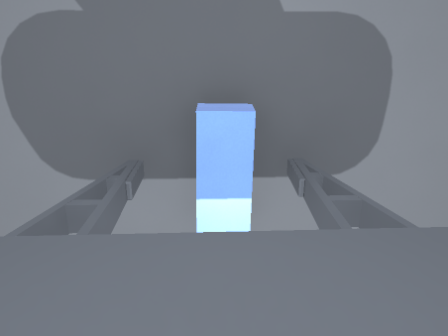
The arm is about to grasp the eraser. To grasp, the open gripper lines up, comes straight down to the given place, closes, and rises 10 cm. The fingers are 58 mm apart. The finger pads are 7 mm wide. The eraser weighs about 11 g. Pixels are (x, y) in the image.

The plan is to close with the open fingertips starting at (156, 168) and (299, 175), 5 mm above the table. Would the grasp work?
Yes.
